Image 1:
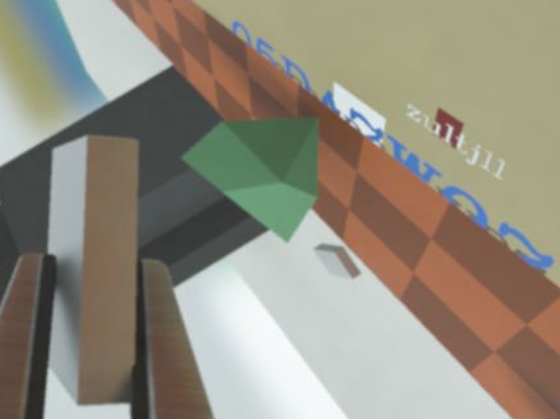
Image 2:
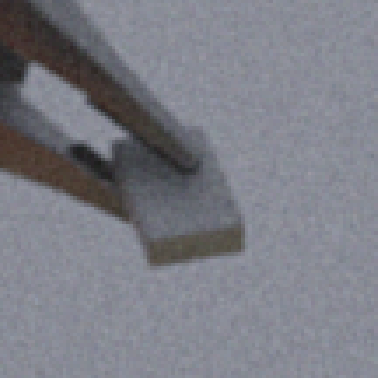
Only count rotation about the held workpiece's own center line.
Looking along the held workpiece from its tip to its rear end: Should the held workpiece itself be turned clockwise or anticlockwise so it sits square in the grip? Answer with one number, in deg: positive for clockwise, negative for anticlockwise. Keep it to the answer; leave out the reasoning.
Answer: 18

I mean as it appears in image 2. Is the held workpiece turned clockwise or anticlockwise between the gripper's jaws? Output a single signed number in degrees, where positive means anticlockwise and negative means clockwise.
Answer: 18

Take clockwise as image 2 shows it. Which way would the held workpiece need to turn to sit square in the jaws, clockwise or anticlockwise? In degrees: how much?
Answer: 18° clockwise

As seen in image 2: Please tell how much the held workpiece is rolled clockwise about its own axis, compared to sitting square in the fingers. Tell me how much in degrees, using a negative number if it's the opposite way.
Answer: -18

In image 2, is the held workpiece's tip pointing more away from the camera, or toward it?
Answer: Toward
